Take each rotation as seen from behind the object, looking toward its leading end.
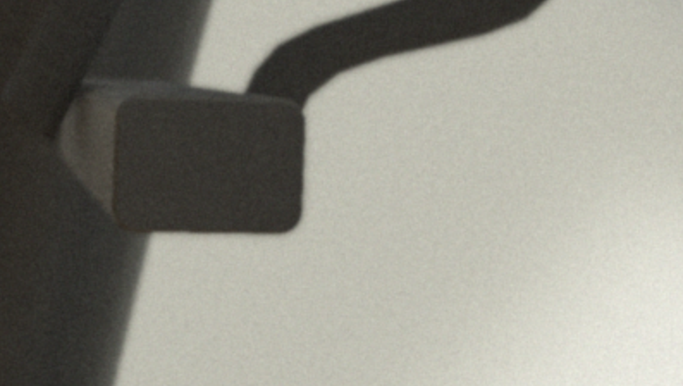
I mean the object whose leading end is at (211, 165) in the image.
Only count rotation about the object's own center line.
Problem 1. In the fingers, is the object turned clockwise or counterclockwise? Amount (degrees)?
24 deg clockwise

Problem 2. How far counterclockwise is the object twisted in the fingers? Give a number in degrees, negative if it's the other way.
-24
